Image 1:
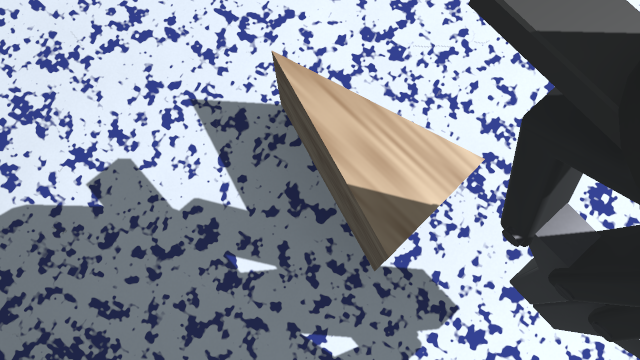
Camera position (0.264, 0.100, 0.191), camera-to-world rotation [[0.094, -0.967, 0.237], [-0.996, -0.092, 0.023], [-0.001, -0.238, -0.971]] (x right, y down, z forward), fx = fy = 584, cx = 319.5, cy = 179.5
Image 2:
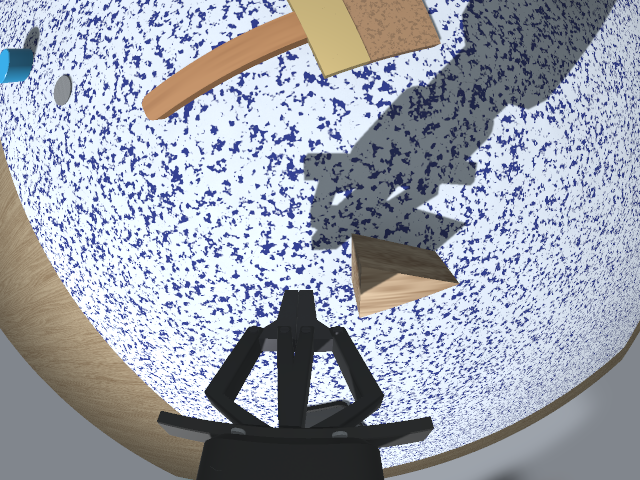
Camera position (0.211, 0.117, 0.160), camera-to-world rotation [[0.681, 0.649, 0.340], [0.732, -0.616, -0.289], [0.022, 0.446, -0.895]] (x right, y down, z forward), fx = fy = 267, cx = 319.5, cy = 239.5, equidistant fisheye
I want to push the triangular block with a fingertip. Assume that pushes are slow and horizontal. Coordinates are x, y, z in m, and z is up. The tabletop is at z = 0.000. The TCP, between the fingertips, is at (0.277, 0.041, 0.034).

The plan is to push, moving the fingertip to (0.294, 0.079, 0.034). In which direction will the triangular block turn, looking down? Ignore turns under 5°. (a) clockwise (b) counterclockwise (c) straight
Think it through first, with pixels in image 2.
The push goes from (299, 296) to (365, 276).
In image 2, it goes mostly right.
The center of mass is at (387, 271). Projected to the push's height, it's at (393, 283).
The push's line passes above the center of mass.
Pushing right, above the center of mass, turns it clockwise.
Answer: a

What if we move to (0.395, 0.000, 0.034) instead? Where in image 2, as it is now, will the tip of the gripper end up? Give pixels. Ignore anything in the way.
(362, 392)

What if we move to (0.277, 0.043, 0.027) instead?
(301, 287)
